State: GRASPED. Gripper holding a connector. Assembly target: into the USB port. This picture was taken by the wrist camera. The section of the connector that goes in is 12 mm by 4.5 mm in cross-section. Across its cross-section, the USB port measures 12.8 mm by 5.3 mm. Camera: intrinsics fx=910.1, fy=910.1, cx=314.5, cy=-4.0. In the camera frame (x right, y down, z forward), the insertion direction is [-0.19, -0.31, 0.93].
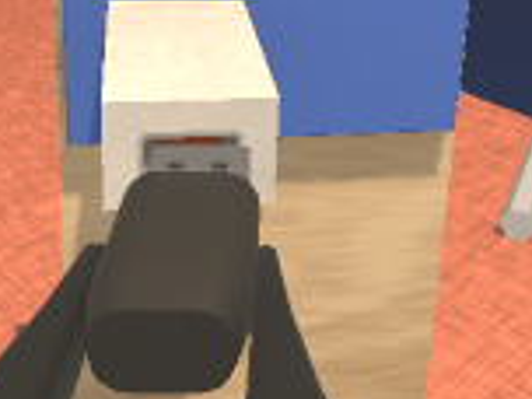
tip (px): (202, 160)
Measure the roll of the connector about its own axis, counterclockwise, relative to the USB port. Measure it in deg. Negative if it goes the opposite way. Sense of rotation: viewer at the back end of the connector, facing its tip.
+2
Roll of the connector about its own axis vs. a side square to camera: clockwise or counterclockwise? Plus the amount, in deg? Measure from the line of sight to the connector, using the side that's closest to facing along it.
counterclockwise, 11°
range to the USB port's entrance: 12.8 cm
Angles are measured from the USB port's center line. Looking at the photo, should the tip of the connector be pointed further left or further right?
It should be pointed further left.
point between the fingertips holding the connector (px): (182, 266)
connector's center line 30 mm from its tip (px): (171, 307)
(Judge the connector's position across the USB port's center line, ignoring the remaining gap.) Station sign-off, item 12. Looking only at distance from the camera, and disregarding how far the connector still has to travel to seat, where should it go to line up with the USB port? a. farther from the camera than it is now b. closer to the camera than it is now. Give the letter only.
a
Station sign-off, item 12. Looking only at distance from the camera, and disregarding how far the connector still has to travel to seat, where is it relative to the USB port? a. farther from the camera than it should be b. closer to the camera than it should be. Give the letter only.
b
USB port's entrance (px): (191, 154)
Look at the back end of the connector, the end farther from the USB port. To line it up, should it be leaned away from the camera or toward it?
Away
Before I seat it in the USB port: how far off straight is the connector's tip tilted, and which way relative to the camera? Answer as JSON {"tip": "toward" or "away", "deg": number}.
{"tip": "away", "deg": 2}
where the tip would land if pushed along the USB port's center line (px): (197, 127)
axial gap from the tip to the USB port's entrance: 9.5 mm
